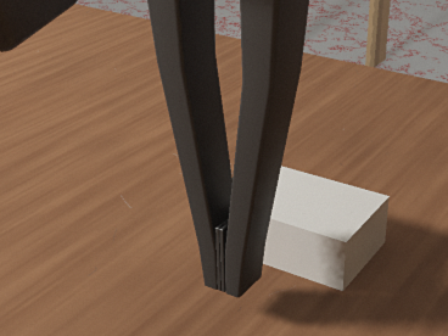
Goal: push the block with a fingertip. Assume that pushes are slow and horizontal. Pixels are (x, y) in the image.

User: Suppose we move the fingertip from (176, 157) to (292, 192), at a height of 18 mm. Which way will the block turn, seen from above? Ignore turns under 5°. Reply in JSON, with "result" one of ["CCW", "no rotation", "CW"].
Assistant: {"result": "CW"}
